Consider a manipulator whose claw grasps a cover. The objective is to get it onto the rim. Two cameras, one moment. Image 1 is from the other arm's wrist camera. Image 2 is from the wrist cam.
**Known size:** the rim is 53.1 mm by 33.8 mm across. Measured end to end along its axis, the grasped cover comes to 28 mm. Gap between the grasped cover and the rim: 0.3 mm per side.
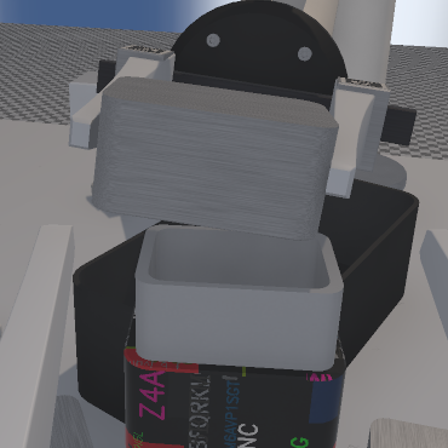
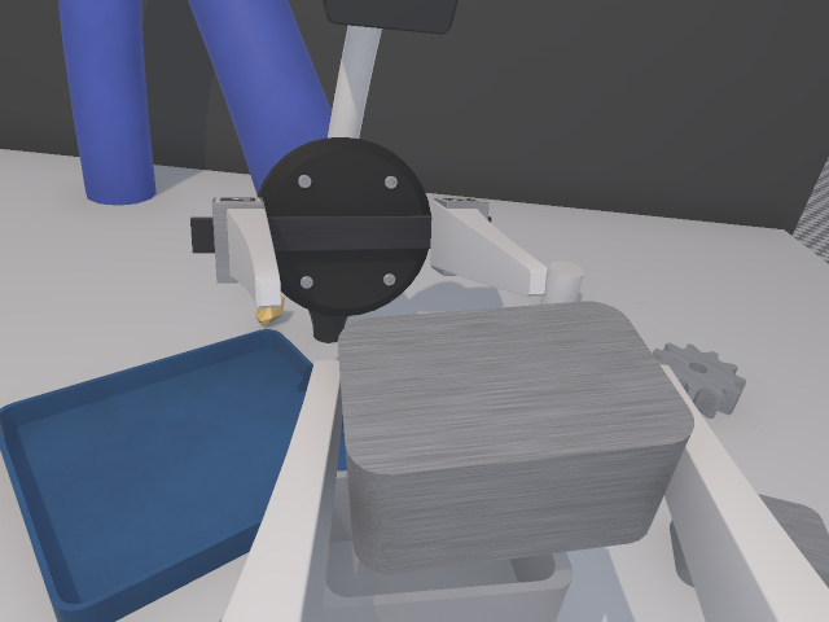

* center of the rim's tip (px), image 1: [237, 255]
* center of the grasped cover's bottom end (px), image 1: [204, 202]
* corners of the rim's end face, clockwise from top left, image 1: [147, 223], [327, 232], [346, 294], [132, 283]
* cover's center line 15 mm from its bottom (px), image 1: [213, 148]
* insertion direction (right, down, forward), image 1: [-0.01, 0.93, 0.37]
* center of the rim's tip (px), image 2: [433, 525]
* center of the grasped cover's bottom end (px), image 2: [489, 474]
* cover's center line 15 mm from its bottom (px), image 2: [496, 424]
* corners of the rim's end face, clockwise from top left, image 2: [305, 472], [526, 462], [581, 586], [308, 611]
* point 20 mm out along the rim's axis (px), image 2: [446, 456]
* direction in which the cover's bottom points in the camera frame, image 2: [-0.02, 0.79, 0.61]
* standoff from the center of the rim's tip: 15 mm
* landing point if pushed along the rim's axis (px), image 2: [477, 525]
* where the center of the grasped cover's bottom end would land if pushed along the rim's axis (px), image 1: [203, 253]
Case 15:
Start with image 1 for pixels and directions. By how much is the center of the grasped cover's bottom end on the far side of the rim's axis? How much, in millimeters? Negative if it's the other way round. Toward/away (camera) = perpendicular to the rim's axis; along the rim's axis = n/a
1
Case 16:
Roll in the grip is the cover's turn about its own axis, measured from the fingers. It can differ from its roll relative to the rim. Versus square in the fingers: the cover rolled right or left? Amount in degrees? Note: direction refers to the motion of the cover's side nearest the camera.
8.4 degrees right
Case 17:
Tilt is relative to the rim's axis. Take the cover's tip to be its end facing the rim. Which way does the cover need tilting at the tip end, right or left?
Right
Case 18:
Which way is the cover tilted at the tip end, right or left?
Left
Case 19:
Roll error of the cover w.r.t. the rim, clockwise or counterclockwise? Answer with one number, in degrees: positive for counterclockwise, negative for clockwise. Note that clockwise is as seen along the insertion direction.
-0.7
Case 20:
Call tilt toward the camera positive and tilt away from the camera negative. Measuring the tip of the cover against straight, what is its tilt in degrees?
+6.0°
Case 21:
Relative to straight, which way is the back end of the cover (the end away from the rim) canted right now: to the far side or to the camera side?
Far side
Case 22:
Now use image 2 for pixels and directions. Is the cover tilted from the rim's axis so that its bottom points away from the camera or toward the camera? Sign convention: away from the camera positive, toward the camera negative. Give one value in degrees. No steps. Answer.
7.8
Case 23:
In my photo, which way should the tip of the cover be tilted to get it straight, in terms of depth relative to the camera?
Toward the camera
